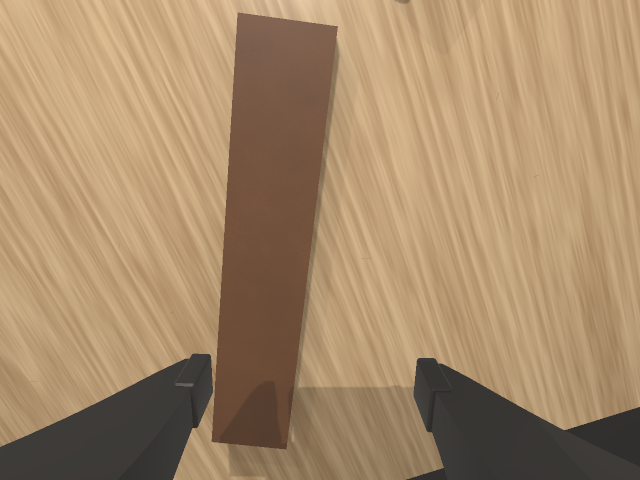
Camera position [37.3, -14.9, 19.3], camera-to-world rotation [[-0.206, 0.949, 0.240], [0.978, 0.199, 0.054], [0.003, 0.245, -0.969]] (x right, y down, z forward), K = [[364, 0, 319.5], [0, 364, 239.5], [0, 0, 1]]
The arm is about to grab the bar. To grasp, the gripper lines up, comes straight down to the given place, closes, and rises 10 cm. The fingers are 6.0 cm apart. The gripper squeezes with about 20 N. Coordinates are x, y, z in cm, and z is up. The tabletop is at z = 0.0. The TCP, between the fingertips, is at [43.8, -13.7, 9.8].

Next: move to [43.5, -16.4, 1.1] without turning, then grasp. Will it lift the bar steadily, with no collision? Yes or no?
Yes
